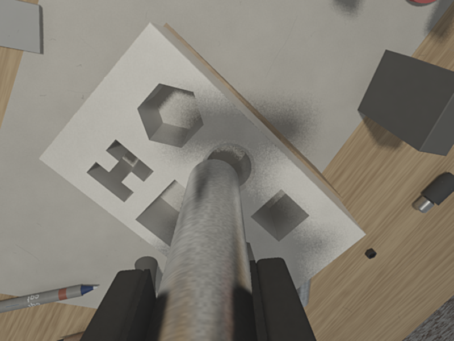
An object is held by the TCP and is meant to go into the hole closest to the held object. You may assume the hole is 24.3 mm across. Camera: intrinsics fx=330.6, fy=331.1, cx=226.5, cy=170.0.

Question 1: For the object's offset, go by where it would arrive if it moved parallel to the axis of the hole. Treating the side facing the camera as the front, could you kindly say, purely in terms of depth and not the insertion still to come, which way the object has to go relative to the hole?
Toward the back
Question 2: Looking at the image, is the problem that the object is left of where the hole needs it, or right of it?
It's left of it.
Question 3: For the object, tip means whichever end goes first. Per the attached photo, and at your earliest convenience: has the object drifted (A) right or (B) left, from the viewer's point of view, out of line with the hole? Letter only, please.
B
